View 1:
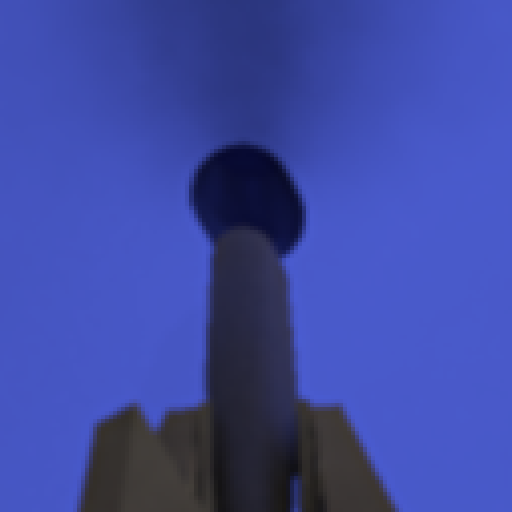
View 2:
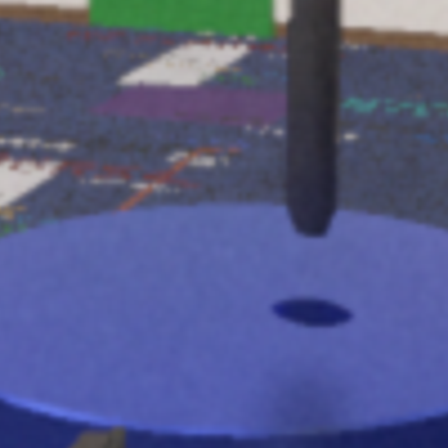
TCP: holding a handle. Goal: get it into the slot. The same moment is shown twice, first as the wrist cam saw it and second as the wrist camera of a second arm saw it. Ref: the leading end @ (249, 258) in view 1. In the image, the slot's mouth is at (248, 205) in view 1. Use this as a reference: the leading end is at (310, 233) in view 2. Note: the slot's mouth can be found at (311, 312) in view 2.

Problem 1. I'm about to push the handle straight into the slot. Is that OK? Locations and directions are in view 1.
No. Move the handle 1.9 mm toward the camera. Then slide it straight in.
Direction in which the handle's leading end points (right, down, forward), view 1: [-0.03, -0.22, 0.98]
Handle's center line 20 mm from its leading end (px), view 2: (313, 95)
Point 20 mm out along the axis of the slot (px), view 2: (315, 177)
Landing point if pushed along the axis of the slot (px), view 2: (308, 307)
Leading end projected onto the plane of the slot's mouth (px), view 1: (249, 225)
